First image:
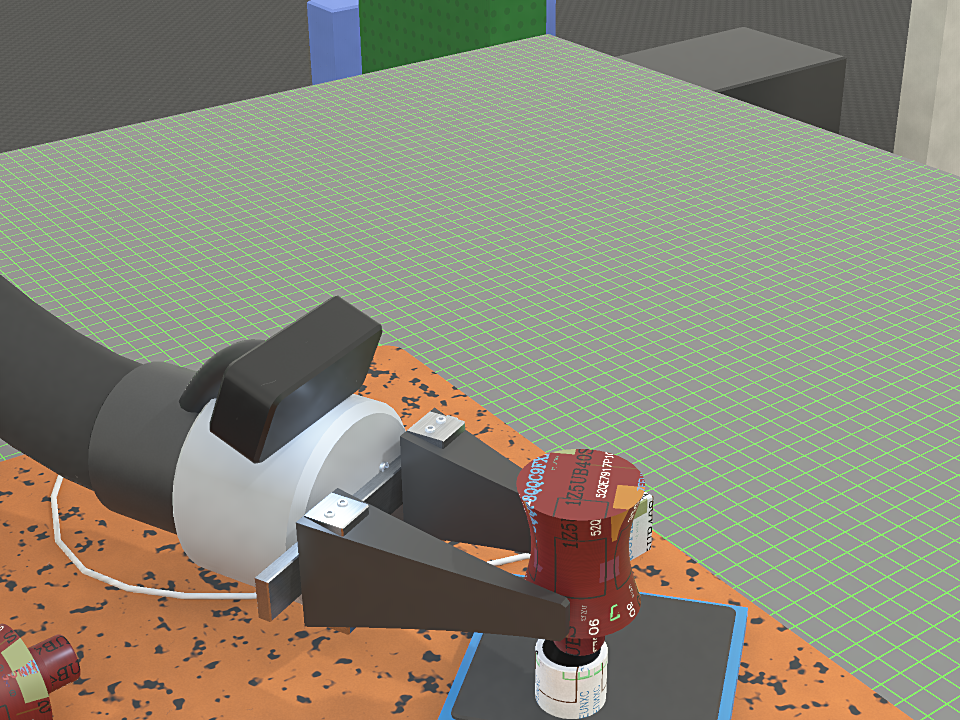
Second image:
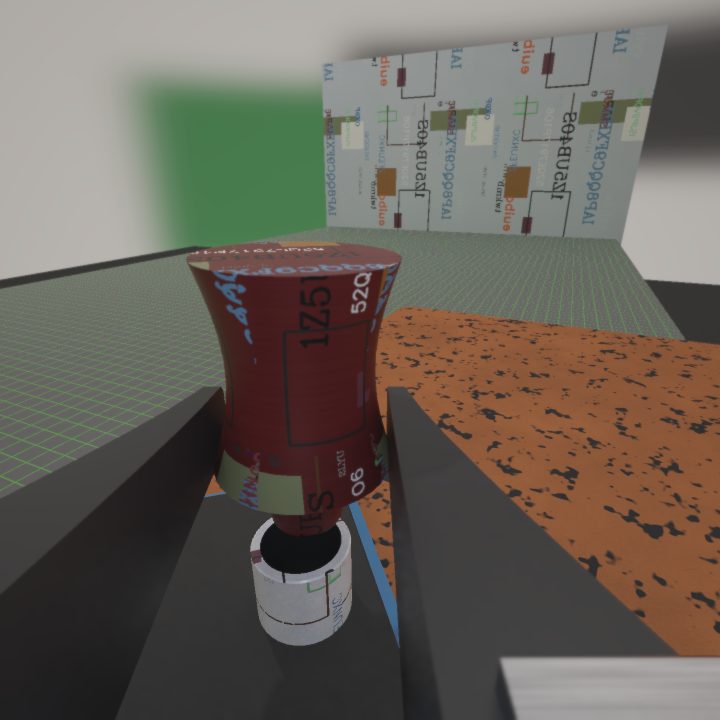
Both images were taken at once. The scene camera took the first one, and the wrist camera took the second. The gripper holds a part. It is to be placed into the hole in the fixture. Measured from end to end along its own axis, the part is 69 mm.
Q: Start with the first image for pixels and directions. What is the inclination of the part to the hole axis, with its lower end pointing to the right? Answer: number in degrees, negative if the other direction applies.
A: 1

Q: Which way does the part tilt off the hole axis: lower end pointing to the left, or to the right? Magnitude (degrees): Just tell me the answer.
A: 1° right

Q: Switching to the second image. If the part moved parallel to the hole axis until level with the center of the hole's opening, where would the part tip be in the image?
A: [308, 530]

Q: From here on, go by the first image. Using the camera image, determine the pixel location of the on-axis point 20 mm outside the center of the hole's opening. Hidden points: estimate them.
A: [572, 604]

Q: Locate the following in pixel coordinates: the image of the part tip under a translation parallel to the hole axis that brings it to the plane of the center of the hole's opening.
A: [578, 653]

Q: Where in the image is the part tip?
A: [578, 639]

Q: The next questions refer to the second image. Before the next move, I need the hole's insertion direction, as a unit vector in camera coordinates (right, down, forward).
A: [0.00, 0.93, 0.38]

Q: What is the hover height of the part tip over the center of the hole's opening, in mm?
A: 7

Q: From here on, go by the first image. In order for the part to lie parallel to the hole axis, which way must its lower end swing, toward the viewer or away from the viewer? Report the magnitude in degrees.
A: 1° toward

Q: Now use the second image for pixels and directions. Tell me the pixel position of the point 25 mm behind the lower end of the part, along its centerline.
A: [304, 432]

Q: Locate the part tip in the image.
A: [307, 511]

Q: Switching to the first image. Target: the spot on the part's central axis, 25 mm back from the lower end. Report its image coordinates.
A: [579, 584]

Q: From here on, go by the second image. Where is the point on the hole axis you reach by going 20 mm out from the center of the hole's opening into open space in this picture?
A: [296, 479]

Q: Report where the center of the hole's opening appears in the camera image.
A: [301, 540]

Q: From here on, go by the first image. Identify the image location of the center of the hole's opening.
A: [571, 648]

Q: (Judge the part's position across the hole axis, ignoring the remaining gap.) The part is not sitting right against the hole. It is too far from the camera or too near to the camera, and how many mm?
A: Too near to the camera, by 3 mm.

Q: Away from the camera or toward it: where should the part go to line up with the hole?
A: Away from it
